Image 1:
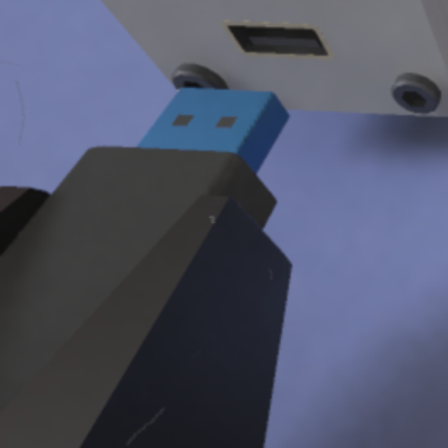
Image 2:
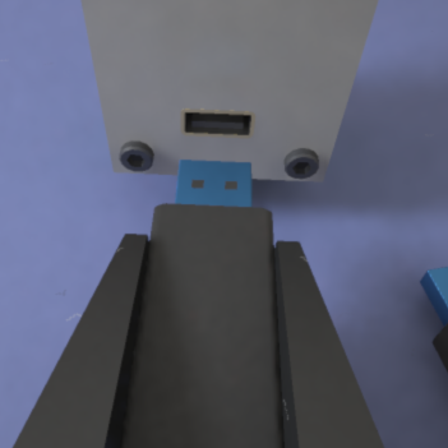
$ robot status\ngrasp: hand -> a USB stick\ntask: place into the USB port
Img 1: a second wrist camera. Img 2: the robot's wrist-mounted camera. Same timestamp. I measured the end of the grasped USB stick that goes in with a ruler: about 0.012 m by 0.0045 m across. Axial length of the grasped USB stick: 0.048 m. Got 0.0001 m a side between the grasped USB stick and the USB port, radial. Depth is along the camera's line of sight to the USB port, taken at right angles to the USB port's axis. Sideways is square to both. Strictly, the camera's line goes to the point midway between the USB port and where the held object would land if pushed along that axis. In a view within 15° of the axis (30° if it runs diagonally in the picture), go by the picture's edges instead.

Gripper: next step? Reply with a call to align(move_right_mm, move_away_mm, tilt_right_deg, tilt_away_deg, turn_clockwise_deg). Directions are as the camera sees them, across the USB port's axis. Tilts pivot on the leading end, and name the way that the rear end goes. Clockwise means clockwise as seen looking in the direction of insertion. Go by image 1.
align(0.1, 0.1, 0, 0, 0)
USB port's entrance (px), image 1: (278, 40)
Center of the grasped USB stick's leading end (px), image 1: (237, 101)
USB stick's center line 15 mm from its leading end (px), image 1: (175, 194)
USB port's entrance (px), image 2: (217, 123)
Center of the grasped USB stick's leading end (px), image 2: (215, 169)
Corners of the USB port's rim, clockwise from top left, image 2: (184, 111), (251, 114), (249, 135), (184, 132)
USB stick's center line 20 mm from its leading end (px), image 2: (210, 267)
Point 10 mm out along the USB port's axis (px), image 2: (215, 161)
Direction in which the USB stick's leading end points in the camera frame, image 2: [0.05, -0.80, 0.59]
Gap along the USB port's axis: 12.2 mm
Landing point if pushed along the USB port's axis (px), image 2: (217, 123)
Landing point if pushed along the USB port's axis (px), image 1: (278, 39)
